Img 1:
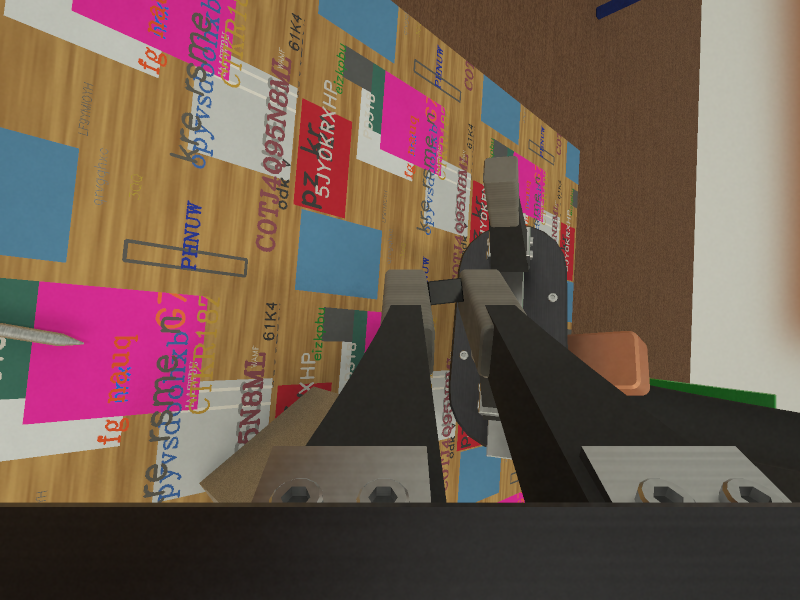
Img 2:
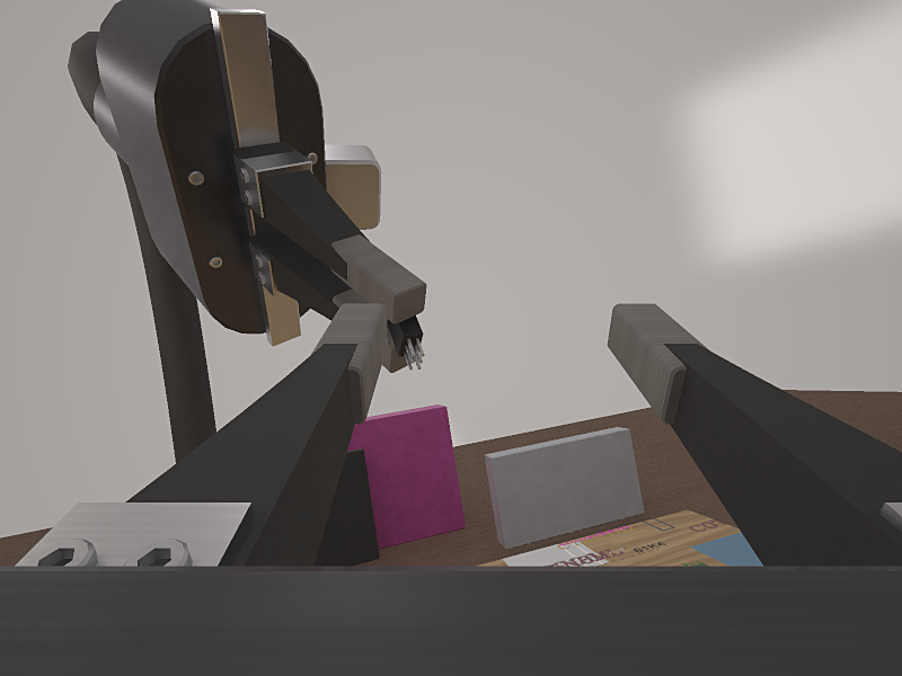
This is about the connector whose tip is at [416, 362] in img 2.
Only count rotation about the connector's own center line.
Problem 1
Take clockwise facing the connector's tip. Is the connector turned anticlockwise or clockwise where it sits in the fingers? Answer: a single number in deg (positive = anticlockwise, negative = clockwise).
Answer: -6
